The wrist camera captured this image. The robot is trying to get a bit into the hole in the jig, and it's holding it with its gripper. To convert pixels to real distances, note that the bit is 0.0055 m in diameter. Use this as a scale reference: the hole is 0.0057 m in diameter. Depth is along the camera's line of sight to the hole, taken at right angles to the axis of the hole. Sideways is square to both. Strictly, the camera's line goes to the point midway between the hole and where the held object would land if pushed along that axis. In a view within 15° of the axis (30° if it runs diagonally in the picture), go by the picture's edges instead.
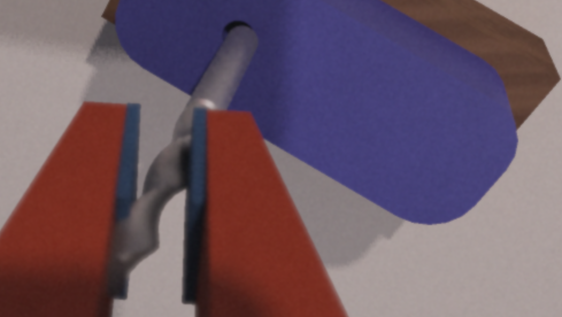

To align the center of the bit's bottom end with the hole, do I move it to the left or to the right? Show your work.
Leading end at [243, 39], hole at [238, 35]
Gap along the axis ≈ 1.2 mm
Pushed straight in, it lands at [244, 37]
Its miss has a component of 6.1 px to the right
Scale that way ≈ 5.75 px/mm
Offset = 6.1 / 5.75 = 1.1 mm
Final answer: Left

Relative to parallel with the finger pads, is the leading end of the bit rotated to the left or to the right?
Right

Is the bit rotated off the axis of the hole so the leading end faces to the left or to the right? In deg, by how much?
Right, 1 degree

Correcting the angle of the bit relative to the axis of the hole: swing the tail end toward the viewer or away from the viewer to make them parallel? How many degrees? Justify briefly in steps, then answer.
If it were straight, the bit would be seen about 22° from end-on
It's seen about 24° from end-on
Its tail end leans 24 - 22 = 2° away from the viewer, so its leading end points toward the viewer
Final answer: Toward, 2 degrees

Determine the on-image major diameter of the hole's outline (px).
33 px

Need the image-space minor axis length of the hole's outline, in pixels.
30 px

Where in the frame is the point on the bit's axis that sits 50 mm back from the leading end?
[165, 184]

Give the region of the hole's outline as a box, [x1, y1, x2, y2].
[222, 20, 254, 51]

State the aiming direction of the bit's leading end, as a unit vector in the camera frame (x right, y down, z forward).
[0.29, -0.42, 0.86]

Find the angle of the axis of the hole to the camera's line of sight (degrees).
22 degrees

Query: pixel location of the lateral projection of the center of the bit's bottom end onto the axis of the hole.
[237, 38]
